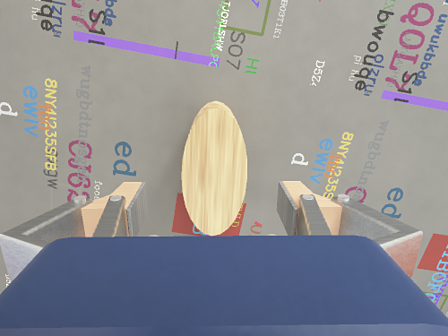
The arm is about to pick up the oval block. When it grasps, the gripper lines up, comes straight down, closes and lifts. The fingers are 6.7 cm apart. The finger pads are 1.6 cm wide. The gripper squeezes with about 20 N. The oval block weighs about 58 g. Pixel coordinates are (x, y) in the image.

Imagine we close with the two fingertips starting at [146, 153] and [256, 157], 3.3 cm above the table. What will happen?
It's held firmly, and lifts cleanly.
